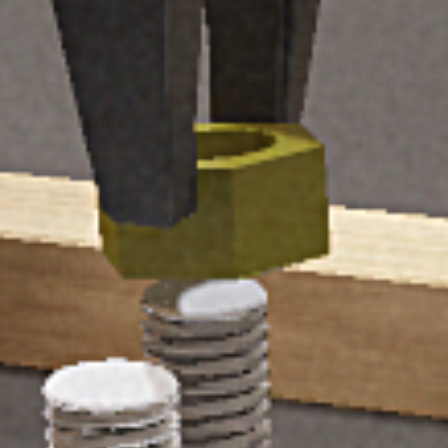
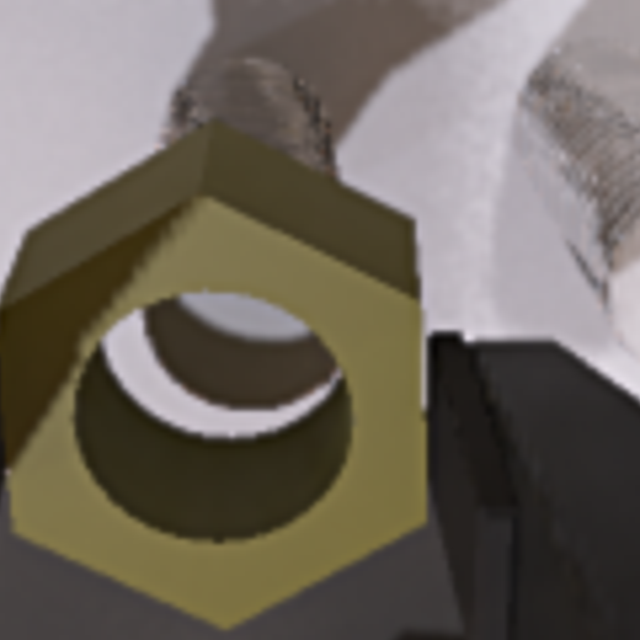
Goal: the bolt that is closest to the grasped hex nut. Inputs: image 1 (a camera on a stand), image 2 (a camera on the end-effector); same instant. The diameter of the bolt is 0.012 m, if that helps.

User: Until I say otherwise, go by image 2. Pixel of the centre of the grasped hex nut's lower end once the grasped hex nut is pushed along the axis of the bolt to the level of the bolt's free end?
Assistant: (226, 300)
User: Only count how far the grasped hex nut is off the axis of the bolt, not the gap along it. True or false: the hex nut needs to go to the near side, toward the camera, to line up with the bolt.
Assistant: False
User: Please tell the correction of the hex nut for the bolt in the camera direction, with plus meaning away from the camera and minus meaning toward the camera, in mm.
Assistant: +0.7 mm
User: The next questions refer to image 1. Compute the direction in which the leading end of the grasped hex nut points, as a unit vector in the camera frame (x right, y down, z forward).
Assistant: [0.08, 0.97, 0.23]
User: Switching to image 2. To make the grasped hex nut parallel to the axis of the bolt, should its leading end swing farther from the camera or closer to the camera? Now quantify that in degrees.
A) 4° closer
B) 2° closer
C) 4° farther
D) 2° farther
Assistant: C
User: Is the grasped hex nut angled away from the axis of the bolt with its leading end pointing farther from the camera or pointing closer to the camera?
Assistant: Closer
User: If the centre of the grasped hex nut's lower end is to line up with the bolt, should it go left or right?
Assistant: Right
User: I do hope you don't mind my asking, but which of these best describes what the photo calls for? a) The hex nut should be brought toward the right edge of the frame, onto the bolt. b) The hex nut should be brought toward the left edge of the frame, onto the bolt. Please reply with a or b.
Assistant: a
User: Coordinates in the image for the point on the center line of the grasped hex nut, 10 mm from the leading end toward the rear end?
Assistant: (213, 418)
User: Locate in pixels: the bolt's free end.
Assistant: (252, 312)
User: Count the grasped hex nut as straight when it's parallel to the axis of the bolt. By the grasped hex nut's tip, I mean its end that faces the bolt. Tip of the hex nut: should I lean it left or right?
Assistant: Left.
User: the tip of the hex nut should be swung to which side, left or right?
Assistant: left
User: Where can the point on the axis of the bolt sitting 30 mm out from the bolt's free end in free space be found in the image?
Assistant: (265, 601)
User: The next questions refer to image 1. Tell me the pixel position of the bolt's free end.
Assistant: (203, 292)
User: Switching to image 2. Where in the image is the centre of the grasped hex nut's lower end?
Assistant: (226, 323)
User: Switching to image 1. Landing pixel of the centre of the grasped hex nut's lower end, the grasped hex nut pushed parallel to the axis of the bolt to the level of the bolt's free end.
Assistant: (215, 288)
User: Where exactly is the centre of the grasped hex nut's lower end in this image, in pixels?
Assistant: (215, 254)
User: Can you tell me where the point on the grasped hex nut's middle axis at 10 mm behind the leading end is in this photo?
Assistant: (207, 147)
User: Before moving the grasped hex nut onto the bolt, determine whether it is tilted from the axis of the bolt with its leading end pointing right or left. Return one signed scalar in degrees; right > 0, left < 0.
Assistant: 3
